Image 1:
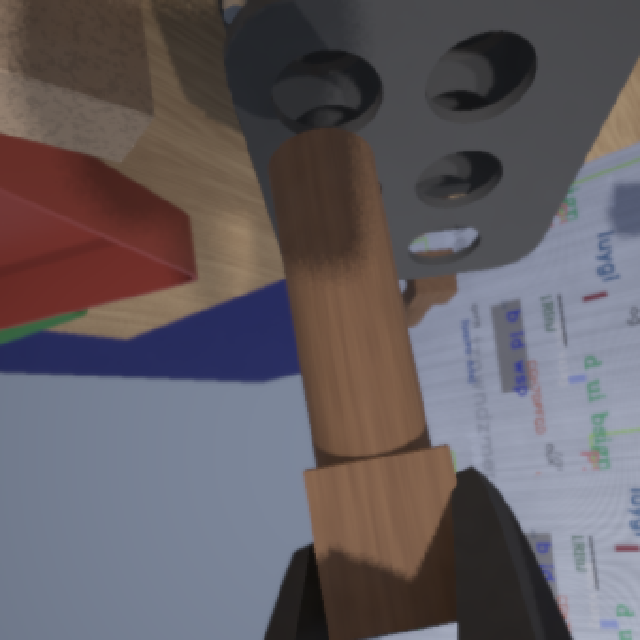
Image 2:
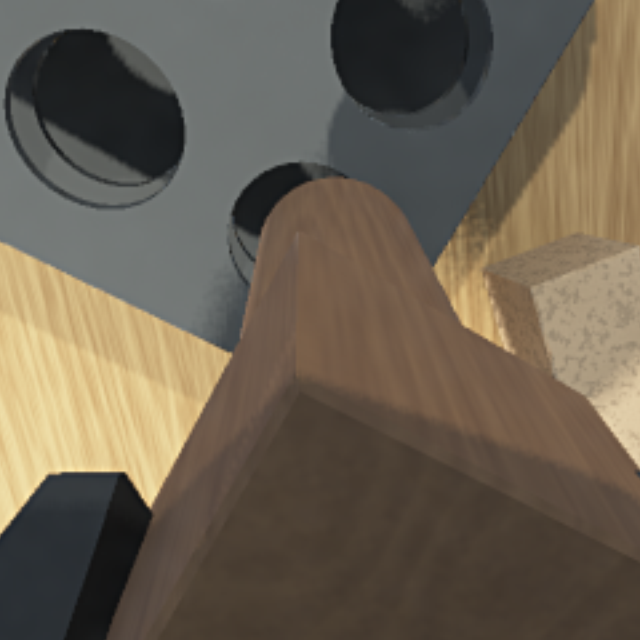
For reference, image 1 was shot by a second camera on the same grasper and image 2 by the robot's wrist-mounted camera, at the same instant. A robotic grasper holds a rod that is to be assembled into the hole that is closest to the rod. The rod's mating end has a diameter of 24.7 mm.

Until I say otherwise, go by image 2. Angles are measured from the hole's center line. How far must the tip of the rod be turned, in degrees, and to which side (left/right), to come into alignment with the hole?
2.0 degrees, left
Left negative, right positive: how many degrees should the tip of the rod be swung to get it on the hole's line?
-2.0°
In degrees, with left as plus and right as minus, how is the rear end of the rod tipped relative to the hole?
+2.0°
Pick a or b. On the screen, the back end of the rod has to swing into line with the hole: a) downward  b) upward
a
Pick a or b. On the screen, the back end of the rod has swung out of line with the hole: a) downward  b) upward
b
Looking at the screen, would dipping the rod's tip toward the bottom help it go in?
No
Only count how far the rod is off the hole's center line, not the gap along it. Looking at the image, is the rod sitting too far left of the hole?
No
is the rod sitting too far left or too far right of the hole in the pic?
too far right
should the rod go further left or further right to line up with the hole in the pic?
further left
